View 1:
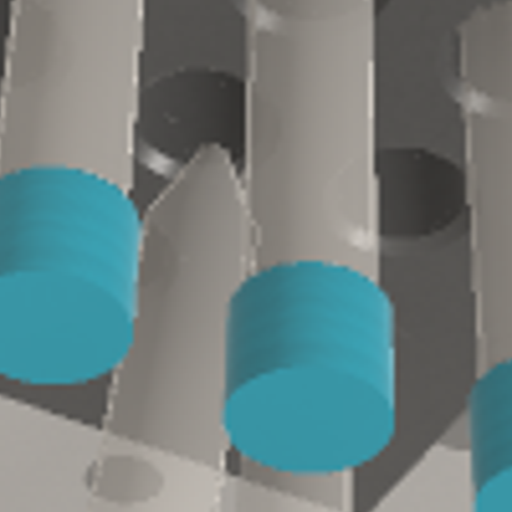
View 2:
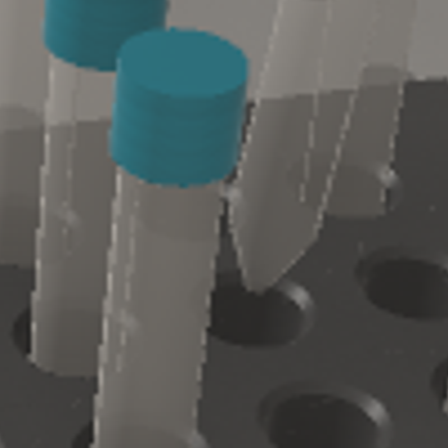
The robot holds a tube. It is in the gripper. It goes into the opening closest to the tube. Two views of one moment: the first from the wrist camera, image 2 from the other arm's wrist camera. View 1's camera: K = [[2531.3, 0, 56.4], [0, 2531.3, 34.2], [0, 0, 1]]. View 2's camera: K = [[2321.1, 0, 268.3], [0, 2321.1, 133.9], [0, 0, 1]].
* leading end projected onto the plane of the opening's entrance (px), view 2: (255, 296)
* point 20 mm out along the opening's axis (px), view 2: (276, 125)
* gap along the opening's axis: 1 mm
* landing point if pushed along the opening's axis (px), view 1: (214, 141)
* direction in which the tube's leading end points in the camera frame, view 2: [-0.20, 0.80, 0.56]
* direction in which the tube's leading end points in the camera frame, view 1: [0.17, -0.70, 0.69]
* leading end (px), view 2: (256, 285)
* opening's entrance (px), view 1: (201, 126)
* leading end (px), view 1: (214, 153)
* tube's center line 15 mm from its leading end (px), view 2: (290, 156)
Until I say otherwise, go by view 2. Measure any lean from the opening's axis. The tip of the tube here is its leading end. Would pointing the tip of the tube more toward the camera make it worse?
No
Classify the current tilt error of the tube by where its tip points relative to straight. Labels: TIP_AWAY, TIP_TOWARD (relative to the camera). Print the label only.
TIP_AWAY
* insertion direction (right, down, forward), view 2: [-0.11, 0.84, 0.54]
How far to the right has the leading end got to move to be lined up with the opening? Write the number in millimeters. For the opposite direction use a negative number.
0
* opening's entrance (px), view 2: (252, 307)
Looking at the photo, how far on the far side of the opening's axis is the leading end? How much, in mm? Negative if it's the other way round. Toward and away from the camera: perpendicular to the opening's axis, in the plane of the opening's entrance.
2
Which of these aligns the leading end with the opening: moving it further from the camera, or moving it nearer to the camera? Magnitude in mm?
nearer, 2 mm
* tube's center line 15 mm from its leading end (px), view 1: (186, 312)
